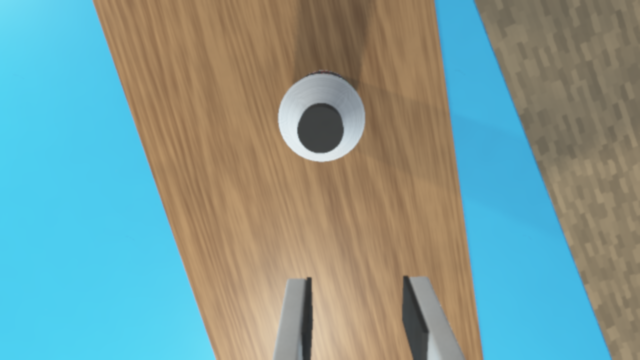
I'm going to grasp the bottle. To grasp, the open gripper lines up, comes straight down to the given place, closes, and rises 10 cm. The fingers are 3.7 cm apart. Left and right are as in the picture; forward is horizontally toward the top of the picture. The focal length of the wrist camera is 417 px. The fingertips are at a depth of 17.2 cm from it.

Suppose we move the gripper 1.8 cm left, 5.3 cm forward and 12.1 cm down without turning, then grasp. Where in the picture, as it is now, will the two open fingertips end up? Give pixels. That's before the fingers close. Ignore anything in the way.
[291, 126] and [347, 125]

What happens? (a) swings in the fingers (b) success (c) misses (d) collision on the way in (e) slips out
b
